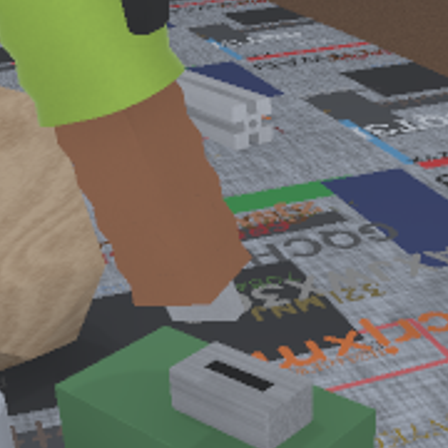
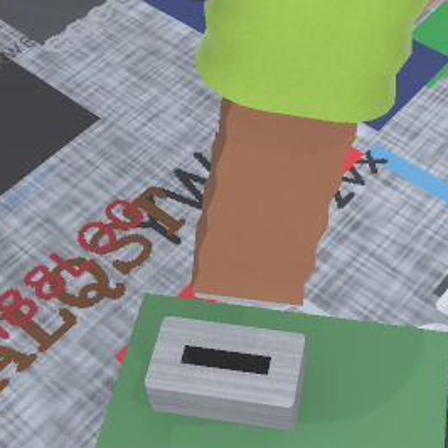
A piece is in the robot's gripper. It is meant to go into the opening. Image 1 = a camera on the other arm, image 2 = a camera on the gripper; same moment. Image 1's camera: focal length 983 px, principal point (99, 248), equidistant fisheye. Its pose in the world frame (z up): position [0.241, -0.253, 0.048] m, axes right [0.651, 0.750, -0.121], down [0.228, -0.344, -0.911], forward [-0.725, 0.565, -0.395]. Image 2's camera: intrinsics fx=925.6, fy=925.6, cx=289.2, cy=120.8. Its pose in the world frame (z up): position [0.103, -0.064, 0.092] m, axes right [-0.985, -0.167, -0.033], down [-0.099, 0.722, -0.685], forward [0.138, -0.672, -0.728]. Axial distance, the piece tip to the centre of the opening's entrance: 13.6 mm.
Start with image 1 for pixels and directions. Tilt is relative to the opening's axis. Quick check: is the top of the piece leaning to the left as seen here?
Yes.
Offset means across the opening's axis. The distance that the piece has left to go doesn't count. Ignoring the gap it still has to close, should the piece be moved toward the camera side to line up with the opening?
No
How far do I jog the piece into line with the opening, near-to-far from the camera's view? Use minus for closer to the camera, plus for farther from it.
+1.3 mm
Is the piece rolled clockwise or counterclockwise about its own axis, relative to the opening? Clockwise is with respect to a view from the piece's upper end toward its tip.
Counterclockwise
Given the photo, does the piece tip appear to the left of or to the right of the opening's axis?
Left
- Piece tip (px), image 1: (208, 316)
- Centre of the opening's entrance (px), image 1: (239, 375)
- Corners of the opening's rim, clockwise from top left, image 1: (203, 366), (216, 359), (275, 383), (263, 392)
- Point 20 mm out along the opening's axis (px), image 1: (232, 279)
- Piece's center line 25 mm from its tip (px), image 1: (155, 196)
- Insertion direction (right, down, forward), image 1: [0.12, 0.91, 0.39]
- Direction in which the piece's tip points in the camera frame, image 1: [0.40, 0.85, 0.35]
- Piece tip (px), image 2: (239, 295)
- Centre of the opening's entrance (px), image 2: (225, 359)
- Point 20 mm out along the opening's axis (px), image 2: (215, 295)
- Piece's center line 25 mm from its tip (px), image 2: (269, 179)
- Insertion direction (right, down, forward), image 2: [0.03, 0.69, 0.73]
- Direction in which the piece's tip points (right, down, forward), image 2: [-0.20, 0.79, 0.59]
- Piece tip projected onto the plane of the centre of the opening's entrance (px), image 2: (245, 339)
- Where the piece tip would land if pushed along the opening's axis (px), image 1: (213, 380)
